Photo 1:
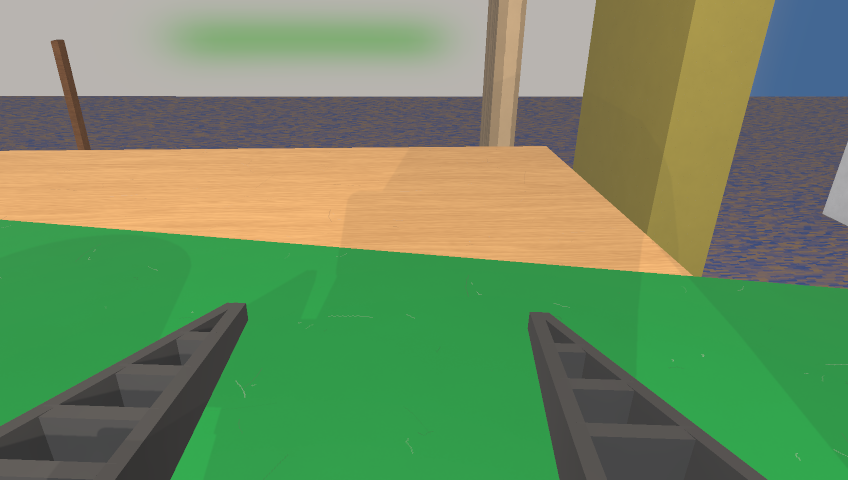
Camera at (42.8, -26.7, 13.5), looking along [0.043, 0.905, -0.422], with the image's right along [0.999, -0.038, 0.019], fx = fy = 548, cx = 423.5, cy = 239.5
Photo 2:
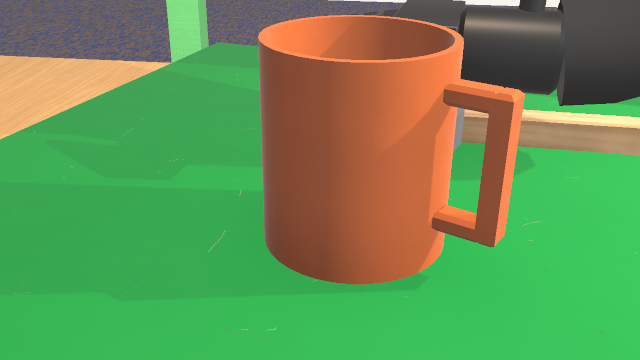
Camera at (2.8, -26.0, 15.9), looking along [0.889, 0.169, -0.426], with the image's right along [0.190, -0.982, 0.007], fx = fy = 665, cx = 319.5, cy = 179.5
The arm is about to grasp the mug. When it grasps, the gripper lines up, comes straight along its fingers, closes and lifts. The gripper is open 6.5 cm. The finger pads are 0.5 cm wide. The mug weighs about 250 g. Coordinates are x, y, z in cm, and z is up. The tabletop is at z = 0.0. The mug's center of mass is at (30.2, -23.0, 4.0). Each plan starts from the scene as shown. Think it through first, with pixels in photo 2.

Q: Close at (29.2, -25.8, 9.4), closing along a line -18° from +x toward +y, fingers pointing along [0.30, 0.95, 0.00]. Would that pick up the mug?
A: Open fingertips: (411, 70) and (466, 34)
Their height above the table: 9.4 cm
Way in: clear.
The fingers overlap it by 0.7 cm from their tips.
They only catch its edge, so the first finger pushes it aside.
Answer: No.

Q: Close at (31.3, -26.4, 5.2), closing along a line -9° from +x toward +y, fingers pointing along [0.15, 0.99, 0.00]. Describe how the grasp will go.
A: Open fingertips: (434, 159) and (460, 109)
Their height above the table: 5.2 cm
Way in: a finger hits the mug at (508, 164).
Answer: A finger hits the mug on the way in.

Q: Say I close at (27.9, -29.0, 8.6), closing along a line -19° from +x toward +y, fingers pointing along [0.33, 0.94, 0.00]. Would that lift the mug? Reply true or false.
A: Open fingertips: (497, 109) and (544, 65)
Their height above the table: 8.6 cm
Way in: clear.
Between the pads: nothing. They close 0.2 cm short of it.
Answer: false
